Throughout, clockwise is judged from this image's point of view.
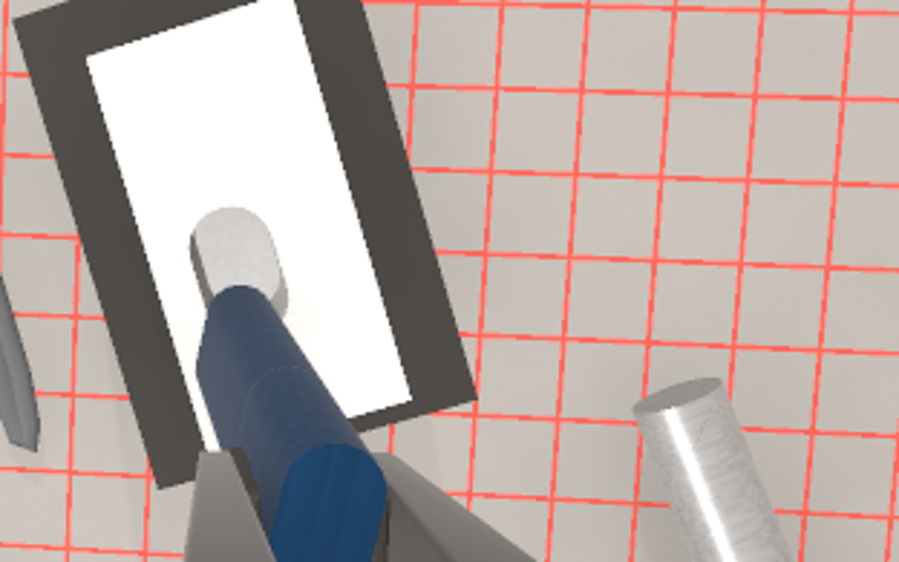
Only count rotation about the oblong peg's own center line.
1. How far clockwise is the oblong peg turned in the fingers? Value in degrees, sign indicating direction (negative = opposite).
11
